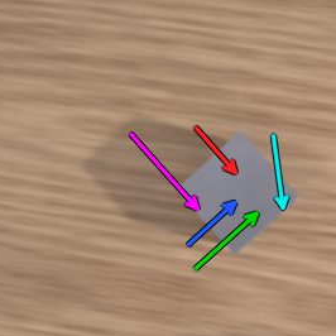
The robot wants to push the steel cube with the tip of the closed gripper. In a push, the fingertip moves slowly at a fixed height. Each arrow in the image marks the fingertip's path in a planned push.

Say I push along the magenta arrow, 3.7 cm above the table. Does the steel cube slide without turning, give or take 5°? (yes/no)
no
